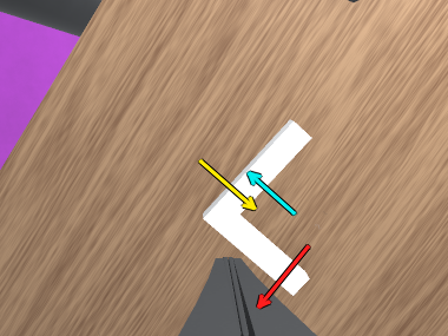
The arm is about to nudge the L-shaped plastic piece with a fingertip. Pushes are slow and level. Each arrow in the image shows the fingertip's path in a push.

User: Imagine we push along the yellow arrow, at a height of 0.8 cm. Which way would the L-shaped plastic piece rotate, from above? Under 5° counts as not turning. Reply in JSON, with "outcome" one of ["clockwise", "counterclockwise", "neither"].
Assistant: {"outcome": "neither"}
